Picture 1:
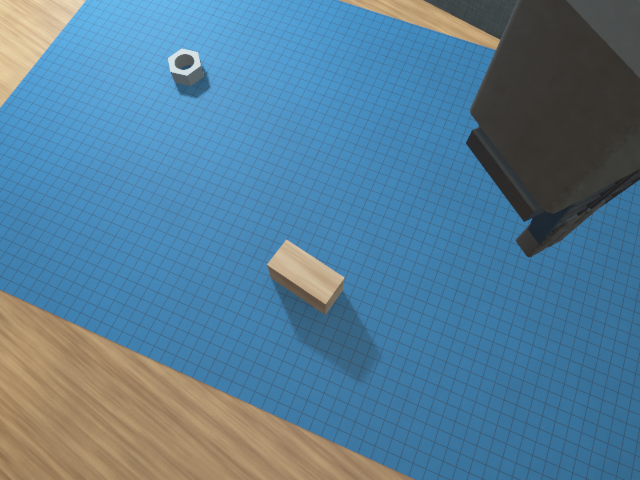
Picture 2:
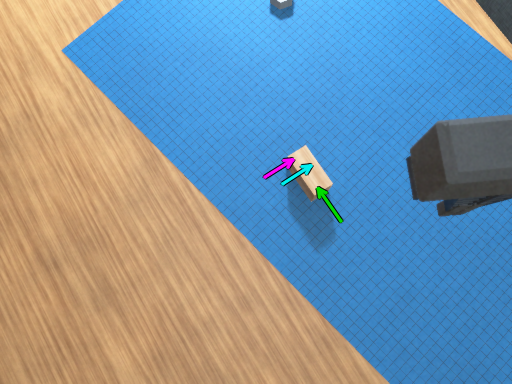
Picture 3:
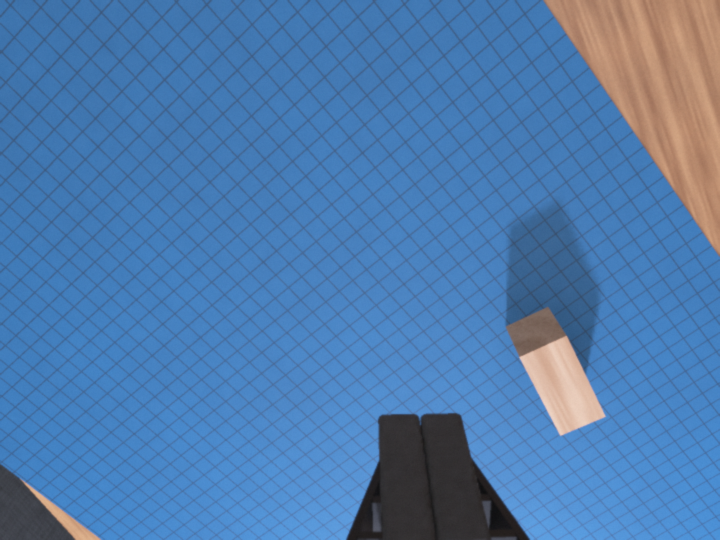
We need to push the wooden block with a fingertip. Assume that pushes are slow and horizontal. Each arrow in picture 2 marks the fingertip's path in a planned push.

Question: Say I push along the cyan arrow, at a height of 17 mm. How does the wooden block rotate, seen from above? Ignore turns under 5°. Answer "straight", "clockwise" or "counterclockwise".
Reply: clockwise
